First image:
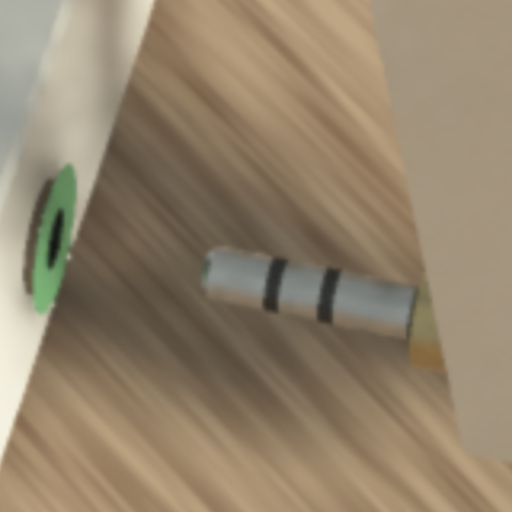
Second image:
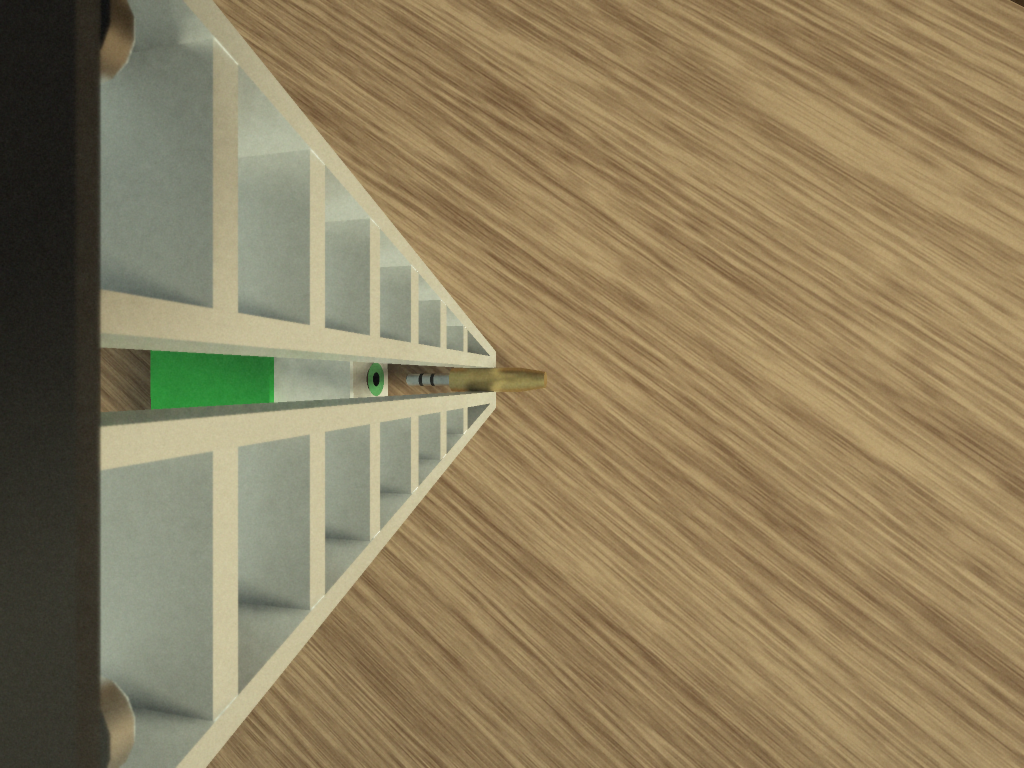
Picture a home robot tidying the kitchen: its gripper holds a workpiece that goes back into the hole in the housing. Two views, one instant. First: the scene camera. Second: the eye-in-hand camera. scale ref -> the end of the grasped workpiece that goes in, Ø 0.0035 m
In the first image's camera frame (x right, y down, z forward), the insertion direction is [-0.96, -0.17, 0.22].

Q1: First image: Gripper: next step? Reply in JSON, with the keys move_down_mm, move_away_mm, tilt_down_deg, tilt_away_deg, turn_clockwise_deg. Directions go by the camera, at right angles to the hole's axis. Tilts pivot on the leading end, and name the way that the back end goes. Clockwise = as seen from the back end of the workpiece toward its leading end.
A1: {"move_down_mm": -0.1, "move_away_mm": 0.2, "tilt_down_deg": 0, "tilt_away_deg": 0, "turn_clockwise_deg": 0}
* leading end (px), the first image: (205, 270)
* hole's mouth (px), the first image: (54, 239)
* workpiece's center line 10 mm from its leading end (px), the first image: (358, 301)
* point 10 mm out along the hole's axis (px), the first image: (205, 268)
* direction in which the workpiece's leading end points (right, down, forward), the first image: [-0.96, -0.17, 0.22]
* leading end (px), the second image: (407, 379)
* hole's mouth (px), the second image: (376, 379)
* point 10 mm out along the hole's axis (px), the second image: (407, 379)
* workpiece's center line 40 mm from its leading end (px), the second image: (543, 379)
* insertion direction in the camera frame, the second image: [-0.97, 0.00, 0.25]
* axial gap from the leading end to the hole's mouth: 10.1 mm
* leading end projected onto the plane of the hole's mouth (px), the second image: (376, 379)
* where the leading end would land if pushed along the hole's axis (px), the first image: (53, 240)
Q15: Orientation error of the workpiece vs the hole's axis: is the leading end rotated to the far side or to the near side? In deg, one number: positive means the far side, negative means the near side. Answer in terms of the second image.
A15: 0
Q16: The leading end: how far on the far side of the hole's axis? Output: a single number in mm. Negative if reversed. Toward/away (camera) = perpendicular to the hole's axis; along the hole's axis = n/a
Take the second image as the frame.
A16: -0.1
